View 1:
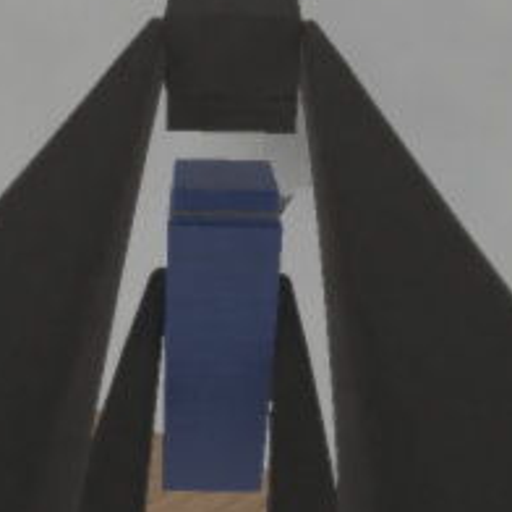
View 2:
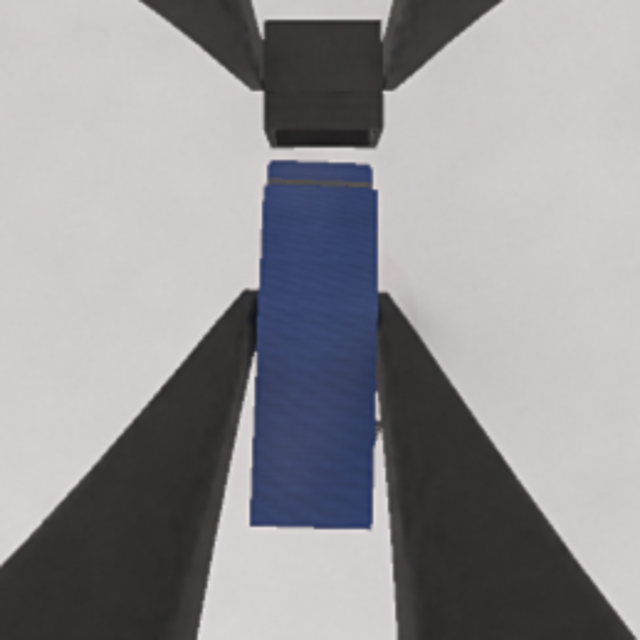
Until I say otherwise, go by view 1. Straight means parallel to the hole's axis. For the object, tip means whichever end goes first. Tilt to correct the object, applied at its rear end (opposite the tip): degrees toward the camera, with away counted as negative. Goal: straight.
-14°
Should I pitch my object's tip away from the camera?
No.
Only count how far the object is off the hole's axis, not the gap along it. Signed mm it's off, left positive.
1 mm
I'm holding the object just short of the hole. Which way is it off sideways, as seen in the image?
Left.
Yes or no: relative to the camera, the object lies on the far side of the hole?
No
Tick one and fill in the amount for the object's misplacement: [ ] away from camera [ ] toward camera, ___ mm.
Toward camera, 10 mm
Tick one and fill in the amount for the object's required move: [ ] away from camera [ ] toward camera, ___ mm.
Away from camera, 10 mm
